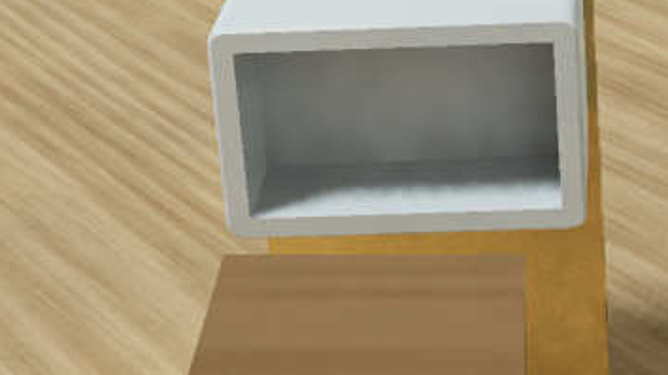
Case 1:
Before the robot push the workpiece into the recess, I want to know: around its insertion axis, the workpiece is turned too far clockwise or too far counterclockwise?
Too far clockwise

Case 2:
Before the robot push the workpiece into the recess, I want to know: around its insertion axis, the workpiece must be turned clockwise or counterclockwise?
Counterclockwise

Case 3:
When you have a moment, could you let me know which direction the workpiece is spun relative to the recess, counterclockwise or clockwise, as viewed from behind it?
Clockwise

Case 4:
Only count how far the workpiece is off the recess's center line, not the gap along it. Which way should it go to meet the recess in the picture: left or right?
Left

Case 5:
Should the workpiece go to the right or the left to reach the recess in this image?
The left

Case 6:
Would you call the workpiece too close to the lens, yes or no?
No

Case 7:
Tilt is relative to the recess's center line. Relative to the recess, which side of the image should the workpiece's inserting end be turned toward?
Right
